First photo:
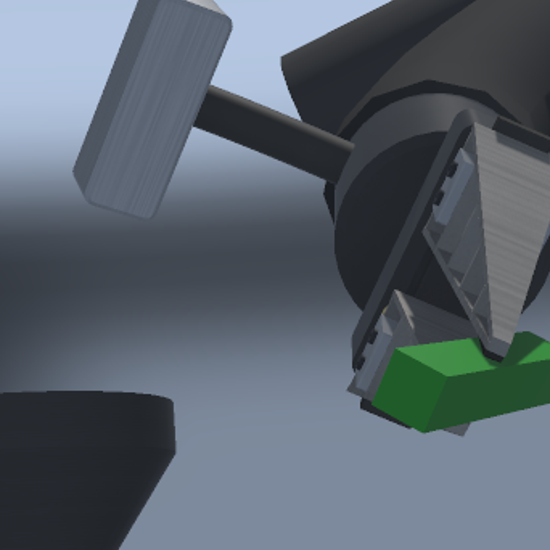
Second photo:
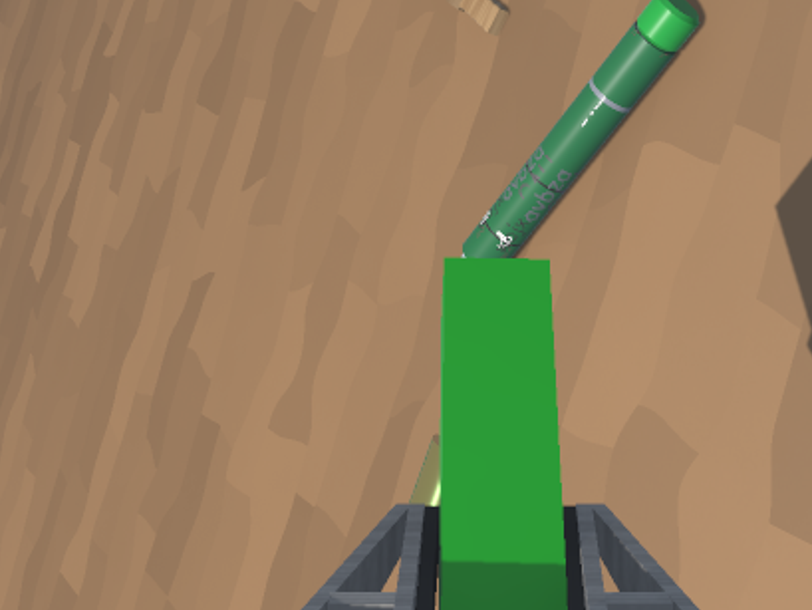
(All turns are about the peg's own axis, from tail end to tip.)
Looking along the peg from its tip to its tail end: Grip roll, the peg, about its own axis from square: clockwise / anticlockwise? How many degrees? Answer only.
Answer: 4 deg anticlockwise
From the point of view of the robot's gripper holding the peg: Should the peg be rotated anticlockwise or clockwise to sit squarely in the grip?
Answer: Anticlockwise
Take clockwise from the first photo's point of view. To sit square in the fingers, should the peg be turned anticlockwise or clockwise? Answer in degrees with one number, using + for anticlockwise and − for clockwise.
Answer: -4
